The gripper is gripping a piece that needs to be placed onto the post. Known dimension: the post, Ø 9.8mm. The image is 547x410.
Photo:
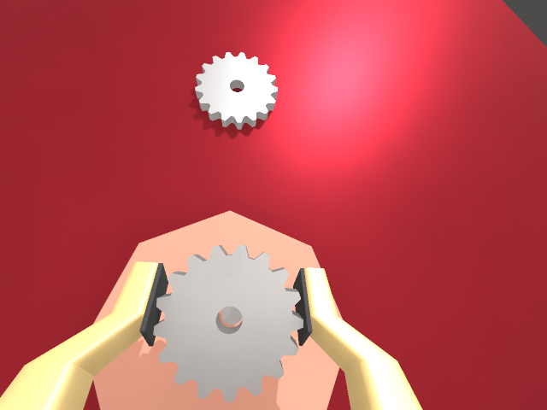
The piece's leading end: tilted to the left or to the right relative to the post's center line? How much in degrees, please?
Right, 4°
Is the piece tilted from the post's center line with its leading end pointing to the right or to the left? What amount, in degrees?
Right, 4°
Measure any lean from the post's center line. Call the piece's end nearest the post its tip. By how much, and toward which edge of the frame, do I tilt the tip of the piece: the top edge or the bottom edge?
6° toward the bottom edge
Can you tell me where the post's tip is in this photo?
[232, 313]
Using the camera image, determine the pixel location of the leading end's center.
[231, 314]
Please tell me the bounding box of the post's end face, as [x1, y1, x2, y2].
[221, 301, 243, 324]
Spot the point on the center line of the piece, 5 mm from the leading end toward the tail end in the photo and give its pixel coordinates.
[230, 317]
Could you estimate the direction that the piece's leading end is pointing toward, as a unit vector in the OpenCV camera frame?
[-0.06, 0.15, 0.99]
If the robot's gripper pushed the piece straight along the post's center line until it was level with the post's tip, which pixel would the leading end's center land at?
[232, 310]
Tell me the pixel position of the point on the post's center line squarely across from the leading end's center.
[231, 317]
